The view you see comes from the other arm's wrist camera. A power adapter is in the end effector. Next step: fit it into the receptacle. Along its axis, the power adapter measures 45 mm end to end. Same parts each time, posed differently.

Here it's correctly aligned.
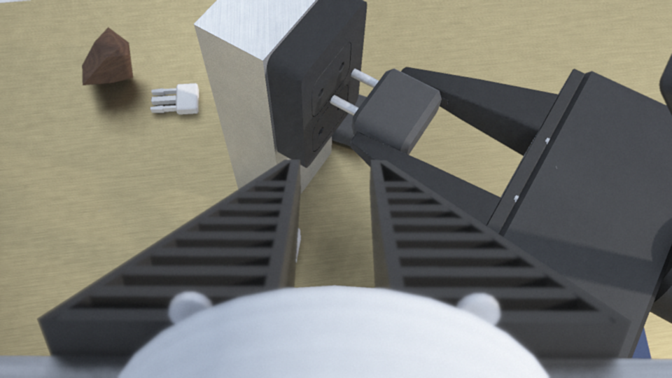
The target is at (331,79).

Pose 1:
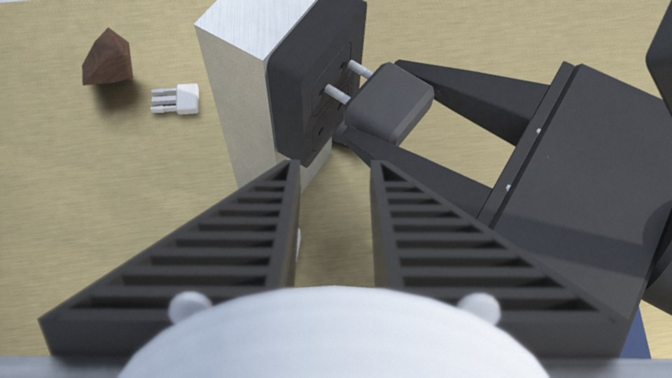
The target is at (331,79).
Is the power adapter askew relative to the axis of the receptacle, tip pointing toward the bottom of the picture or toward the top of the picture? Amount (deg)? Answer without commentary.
up, 4°
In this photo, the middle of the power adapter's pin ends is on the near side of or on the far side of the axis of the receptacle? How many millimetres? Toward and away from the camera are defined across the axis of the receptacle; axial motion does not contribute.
far side, 2.1 mm
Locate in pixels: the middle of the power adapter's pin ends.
(337,75)
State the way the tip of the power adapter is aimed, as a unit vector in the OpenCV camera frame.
[-0.80, -0.54, 0.26]

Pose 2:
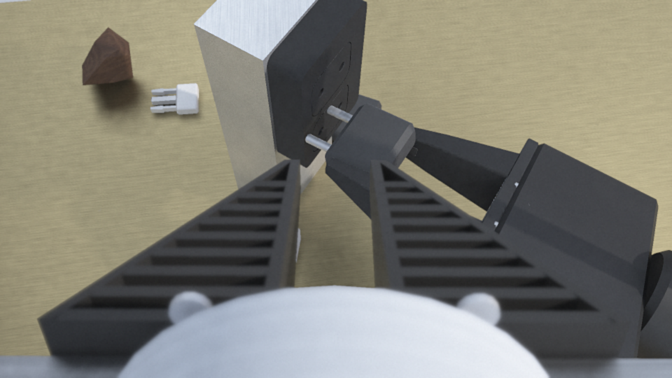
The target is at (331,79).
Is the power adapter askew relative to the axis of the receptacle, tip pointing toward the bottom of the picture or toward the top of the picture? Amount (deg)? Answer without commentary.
down, 3°
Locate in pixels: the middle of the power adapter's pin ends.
(318,123)
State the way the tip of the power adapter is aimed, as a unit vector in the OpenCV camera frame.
[-0.83, -0.44, 0.35]

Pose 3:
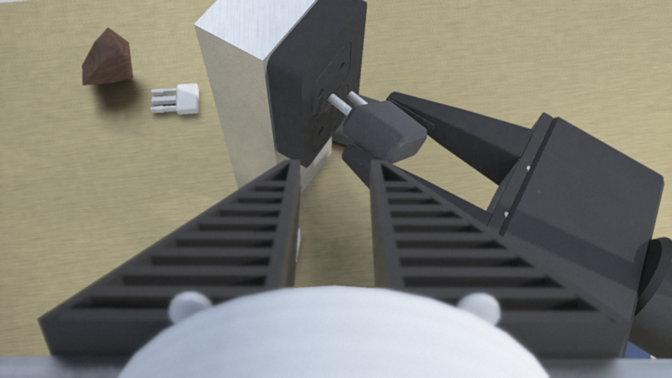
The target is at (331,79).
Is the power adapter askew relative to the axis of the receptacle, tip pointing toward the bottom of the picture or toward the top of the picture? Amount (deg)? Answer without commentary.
up, 10°
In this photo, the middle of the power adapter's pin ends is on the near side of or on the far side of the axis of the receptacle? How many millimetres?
far side, 6.7 mm
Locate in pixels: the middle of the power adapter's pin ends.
(340,95)
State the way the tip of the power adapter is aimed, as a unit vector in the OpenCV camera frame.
[-0.73, -0.62, 0.29]

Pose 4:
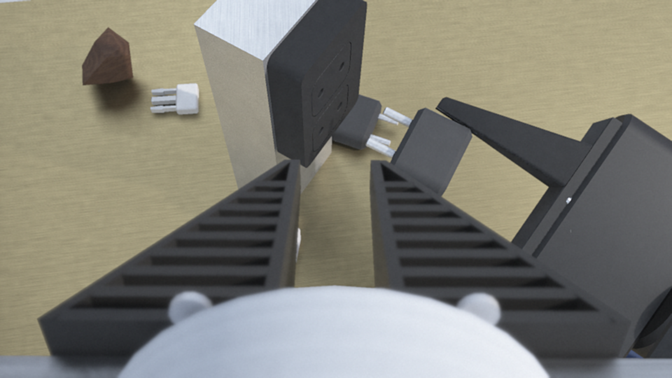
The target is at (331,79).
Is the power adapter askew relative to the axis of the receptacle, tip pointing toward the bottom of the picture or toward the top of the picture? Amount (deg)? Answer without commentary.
down, 1°
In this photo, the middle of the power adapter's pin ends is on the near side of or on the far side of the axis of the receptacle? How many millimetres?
far side, 14.1 mm
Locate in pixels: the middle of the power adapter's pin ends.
(375,125)
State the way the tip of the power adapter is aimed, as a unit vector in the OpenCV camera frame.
[-0.88, -0.46, 0.12]

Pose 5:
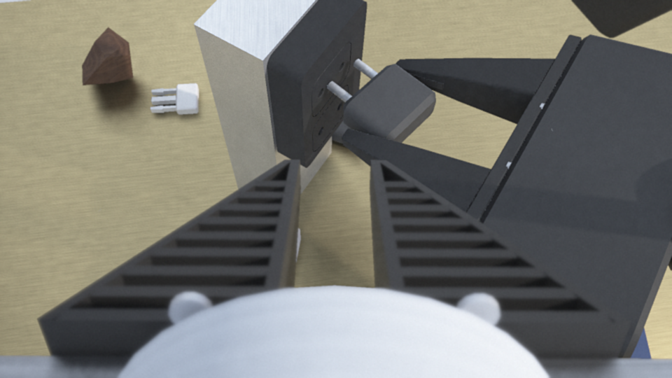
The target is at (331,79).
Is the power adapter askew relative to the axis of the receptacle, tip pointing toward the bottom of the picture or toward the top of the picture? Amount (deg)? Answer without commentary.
up, 9°
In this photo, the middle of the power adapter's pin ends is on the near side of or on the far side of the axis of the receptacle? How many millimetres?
far side, 3.7 mm
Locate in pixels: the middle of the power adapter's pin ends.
(342,73)
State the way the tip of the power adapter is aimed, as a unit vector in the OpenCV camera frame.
[-0.73, -0.61, 0.30]

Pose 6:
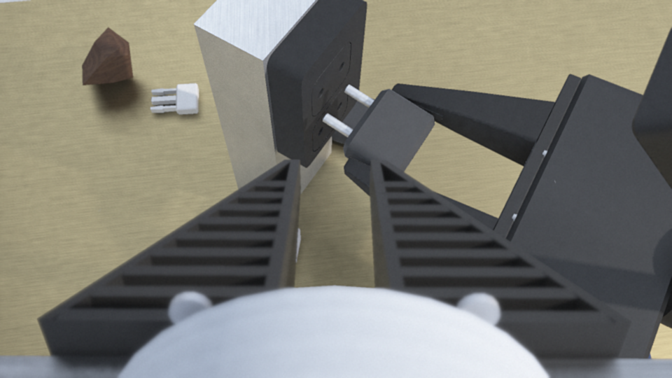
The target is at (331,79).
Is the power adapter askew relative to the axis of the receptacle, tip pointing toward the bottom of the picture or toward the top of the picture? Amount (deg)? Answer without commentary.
up, 5°
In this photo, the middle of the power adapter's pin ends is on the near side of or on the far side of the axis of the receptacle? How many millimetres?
near side, 7.9 mm
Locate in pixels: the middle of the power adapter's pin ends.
(335,102)
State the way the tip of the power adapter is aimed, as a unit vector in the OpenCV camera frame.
[-0.83, -0.54, 0.09]
